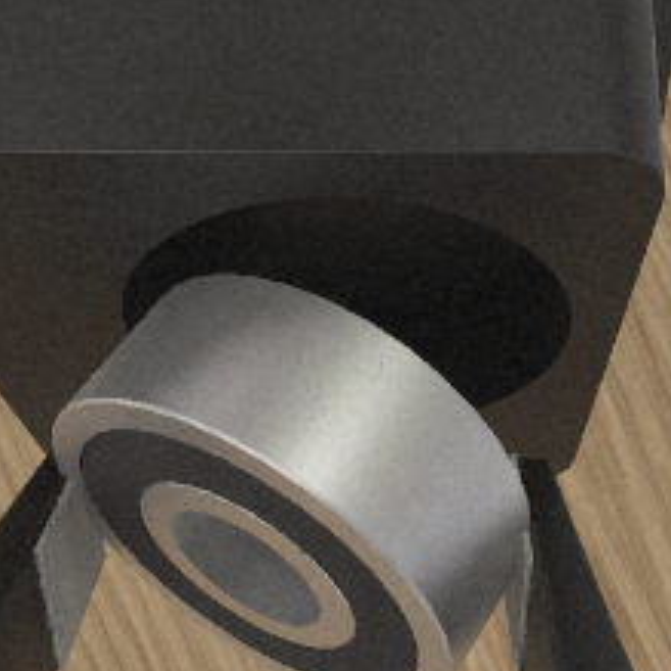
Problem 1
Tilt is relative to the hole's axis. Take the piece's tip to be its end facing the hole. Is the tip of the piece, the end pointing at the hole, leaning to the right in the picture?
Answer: Yes
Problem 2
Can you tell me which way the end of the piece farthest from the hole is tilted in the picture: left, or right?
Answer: Left
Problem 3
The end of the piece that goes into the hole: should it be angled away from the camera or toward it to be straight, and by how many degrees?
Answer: Toward the camera, 10°
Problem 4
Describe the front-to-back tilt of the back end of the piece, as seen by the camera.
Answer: Leaning toward the camera
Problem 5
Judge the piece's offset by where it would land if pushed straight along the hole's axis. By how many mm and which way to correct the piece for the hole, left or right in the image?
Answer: 1.1 mm right
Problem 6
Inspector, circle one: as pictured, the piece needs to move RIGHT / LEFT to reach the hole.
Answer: Right
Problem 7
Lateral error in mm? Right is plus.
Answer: -1.1 mm
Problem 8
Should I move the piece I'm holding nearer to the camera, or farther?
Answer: I should move it nearer.
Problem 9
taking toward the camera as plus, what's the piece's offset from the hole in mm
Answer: -3.2 mm
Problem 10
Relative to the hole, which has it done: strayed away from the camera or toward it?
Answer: away
